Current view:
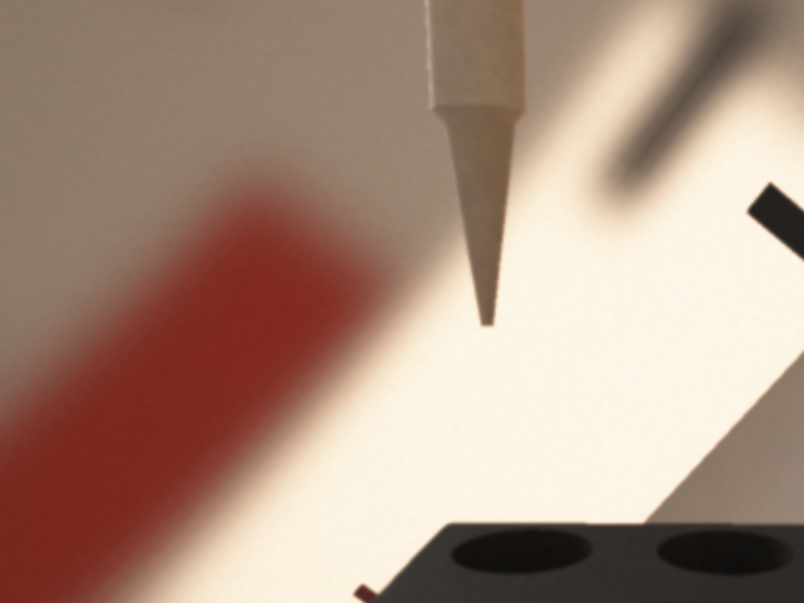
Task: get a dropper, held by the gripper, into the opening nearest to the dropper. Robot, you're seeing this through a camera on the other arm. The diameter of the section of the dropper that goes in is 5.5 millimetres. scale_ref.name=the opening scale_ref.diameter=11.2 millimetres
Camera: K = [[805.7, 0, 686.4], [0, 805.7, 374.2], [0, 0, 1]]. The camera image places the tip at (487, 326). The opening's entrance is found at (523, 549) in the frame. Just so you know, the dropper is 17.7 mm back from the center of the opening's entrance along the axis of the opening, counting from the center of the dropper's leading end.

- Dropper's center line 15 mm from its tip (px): (480, 138)
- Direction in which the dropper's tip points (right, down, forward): [0.00, 0.99, 0.16]
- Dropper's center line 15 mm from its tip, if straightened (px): (485, 139)
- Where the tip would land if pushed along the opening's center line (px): (489, 535)
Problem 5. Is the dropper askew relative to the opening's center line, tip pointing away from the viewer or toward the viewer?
Away
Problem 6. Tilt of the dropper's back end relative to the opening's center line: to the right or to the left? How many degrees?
1° left
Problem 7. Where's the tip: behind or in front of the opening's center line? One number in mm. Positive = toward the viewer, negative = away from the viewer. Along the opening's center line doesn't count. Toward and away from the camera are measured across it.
-4.4
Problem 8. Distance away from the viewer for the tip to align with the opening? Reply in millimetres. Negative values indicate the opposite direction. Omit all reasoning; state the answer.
-4.4
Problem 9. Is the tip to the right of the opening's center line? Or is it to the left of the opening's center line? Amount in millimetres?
2.7 mm left
